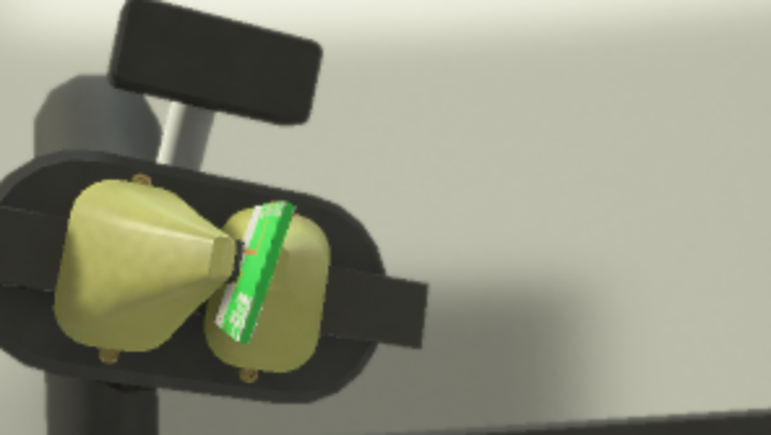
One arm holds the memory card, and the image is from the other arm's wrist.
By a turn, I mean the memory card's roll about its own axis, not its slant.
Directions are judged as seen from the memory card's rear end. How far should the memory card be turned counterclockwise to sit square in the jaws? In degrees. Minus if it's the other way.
-8

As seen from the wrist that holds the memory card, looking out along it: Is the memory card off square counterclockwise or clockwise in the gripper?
Counterclockwise
